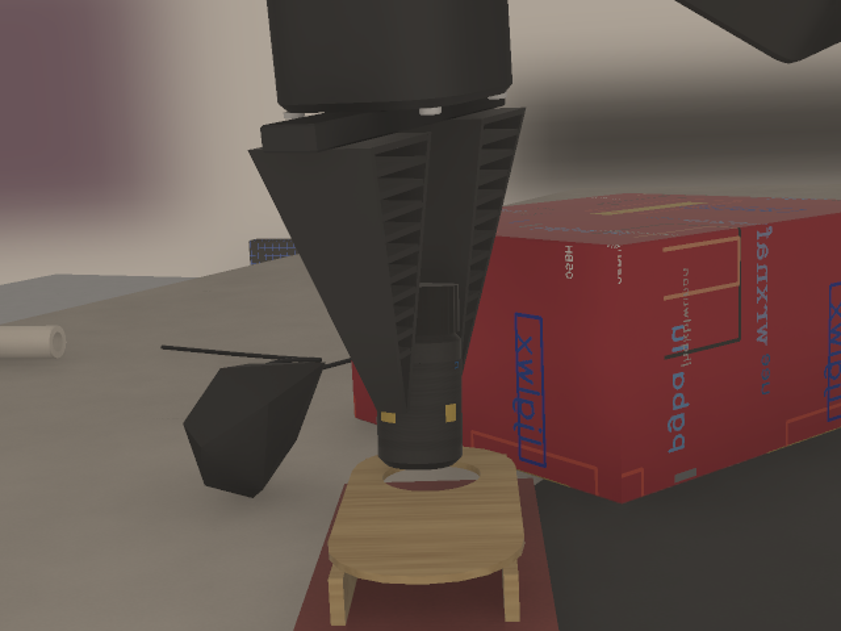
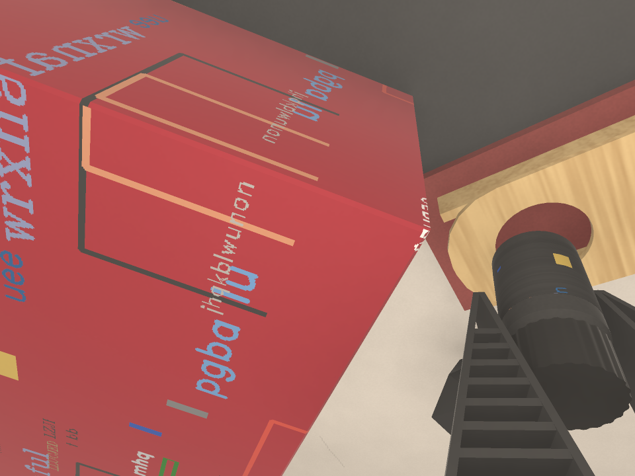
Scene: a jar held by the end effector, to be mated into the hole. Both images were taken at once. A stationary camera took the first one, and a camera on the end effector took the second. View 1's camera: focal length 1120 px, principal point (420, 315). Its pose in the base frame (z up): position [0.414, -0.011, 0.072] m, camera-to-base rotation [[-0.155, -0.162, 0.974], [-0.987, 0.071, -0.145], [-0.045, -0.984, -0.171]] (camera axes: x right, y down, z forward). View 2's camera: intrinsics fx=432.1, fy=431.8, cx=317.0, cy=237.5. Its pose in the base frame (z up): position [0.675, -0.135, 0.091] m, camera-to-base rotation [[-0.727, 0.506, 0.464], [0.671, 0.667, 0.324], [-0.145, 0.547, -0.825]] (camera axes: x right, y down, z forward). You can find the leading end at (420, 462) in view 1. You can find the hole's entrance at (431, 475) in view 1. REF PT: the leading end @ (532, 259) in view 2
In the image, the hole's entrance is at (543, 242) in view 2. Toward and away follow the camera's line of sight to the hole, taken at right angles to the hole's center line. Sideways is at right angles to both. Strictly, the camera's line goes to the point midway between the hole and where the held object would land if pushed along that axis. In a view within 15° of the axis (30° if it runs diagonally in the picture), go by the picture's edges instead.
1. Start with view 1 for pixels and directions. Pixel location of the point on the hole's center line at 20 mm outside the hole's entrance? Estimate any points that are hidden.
(428, 399)
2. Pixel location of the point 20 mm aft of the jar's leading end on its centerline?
(419, 386)
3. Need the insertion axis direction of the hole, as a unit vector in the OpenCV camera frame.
[0.05, 0.98, 0.17]
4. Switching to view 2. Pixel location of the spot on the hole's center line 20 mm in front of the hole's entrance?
(566, 287)
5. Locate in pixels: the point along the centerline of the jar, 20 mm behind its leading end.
(545, 307)
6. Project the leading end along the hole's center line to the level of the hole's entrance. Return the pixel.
(530, 255)
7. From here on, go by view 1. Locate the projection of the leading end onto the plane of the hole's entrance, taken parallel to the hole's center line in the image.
(420, 470)
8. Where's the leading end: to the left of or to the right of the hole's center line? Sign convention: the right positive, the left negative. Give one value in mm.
-3
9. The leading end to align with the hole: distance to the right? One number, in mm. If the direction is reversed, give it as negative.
3
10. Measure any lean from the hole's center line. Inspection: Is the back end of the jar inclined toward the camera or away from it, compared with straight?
The back end is inclined 5.3° away from the camera.
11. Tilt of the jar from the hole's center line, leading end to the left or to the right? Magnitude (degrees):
2.0 degrees left
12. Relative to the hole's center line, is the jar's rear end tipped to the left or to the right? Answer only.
Right
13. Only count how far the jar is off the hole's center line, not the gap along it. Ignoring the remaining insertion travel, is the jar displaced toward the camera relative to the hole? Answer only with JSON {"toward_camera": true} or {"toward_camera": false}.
{"toward_camera": false}
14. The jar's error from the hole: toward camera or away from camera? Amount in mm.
Away from camera, 4 mm.
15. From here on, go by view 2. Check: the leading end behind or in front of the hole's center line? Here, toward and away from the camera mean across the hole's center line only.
Behind
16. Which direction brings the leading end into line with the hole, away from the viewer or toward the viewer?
Toward
